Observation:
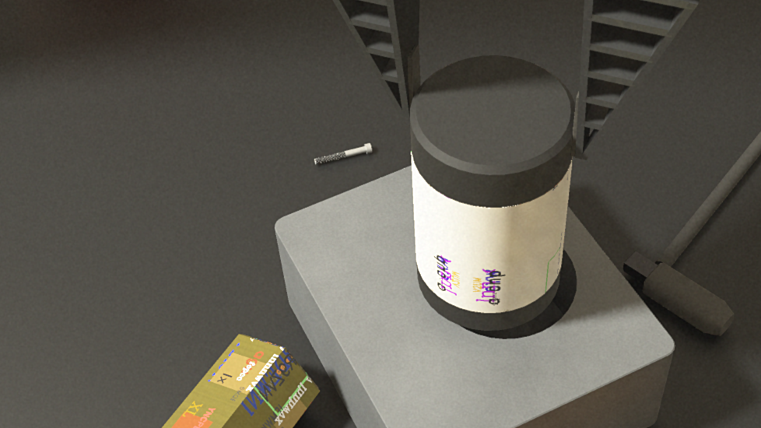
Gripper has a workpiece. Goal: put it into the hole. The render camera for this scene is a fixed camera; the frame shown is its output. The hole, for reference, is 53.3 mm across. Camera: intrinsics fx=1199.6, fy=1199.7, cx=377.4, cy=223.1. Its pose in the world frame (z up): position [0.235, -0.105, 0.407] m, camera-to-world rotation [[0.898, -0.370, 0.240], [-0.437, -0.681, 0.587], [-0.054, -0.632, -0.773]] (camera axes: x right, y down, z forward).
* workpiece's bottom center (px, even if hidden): [488, 274]
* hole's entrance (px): [504, 278]
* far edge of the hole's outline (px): [505, 223]
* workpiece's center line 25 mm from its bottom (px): [489, 232]
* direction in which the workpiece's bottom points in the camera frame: [0.05, 0.63, 0.77]
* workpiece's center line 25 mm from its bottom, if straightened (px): [489, 232]
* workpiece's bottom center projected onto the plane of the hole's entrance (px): [488, 278]
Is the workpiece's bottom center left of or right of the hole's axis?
left
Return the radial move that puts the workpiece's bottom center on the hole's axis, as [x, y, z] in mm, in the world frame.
[5.0, -3.1, 0.0]
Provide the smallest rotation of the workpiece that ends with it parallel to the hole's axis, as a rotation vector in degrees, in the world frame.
[0, 0, 0]
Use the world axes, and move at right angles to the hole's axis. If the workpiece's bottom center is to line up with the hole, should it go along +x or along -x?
+x
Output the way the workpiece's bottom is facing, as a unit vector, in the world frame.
[0.00, 0.00, -1.00]
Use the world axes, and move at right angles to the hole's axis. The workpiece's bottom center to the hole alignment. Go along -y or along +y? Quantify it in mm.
3.1 mm -y
